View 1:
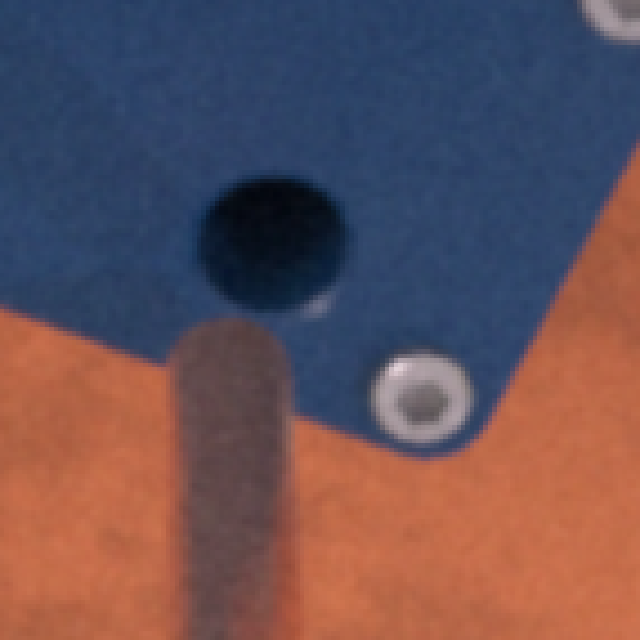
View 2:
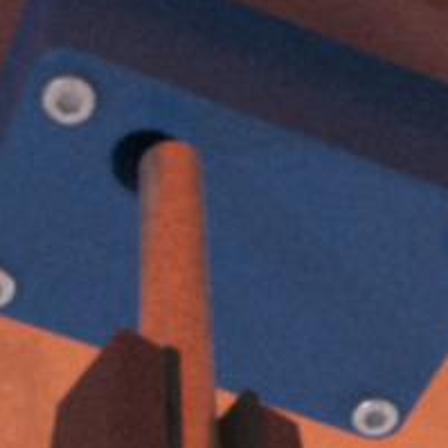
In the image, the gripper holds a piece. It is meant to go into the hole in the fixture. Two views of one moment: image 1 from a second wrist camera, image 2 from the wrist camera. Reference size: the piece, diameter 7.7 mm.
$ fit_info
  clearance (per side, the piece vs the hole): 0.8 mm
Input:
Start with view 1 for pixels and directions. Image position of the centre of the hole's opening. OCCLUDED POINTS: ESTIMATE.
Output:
x=272, y=250

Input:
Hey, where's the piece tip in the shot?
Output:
x=228, y=365

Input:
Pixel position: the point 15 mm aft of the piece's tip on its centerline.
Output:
x=231, y=494

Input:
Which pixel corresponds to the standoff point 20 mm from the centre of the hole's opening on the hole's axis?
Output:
x=281, y=414

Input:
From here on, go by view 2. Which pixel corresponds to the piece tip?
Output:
x=171, y=165

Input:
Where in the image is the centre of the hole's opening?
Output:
x=147, y=165

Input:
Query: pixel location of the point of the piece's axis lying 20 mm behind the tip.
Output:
x=173, y=254

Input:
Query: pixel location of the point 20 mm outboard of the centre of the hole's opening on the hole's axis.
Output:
x=148, y=249

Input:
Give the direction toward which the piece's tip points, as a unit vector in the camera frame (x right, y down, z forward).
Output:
[0.00, -0.63, 0.78]

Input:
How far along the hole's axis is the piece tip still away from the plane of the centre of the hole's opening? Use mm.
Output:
7.2 mm

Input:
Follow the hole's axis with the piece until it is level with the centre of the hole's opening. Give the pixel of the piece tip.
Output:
x=170, y=136

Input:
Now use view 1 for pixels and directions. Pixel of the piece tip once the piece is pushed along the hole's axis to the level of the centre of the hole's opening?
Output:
x=226, y=308

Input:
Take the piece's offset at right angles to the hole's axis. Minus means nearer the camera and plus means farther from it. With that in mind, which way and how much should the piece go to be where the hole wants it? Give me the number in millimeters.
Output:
-3.8 mm

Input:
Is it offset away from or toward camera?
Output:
Away

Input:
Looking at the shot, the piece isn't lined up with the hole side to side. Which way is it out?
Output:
Left

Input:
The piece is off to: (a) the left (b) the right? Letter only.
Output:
a

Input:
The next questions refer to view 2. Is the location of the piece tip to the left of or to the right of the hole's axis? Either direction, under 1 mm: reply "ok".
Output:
Right

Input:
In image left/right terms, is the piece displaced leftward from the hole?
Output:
No
